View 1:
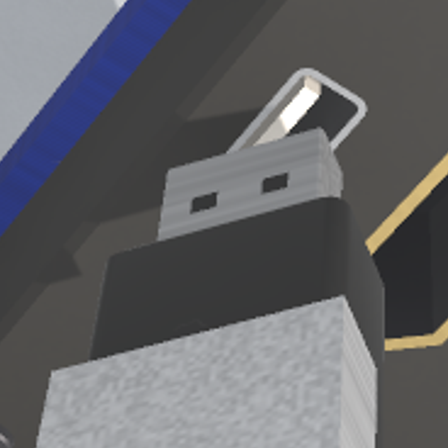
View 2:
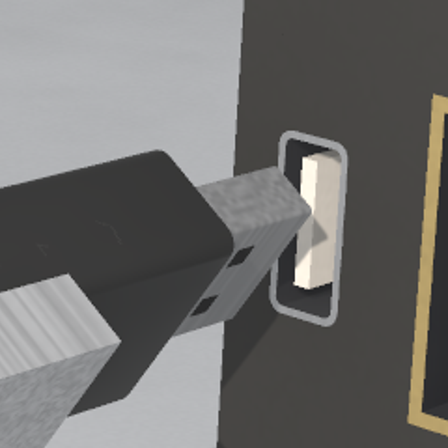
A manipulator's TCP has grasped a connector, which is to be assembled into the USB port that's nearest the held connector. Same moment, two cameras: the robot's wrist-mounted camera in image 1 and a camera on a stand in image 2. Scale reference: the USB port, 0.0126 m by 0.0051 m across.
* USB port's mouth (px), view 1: [283, 146]
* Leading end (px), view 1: [254, 171]
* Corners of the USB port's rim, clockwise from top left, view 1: [305, 71], [362, 107], [263, 218], [207, 185]
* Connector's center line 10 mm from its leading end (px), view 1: [247, 255]
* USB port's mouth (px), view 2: [308, 228]
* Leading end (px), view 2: [254, 242]
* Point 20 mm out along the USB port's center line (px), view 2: [123, 282]
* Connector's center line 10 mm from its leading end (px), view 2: [162, 269]
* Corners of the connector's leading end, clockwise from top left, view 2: [277, 163], [315, 209], [232, 320], [196, 274]
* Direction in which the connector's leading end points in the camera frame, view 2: [0.63, -0.16, 0.76]
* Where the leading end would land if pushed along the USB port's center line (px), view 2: [288, 233]
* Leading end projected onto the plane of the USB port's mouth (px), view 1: [257, 141]

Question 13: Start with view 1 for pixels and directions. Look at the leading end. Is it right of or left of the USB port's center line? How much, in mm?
2.0 mm left

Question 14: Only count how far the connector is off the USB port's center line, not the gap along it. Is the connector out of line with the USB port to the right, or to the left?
left

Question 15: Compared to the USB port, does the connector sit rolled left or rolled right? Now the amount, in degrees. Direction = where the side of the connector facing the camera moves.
35 degrees right

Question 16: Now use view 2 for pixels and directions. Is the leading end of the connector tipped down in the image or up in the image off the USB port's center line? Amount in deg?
0 degrees
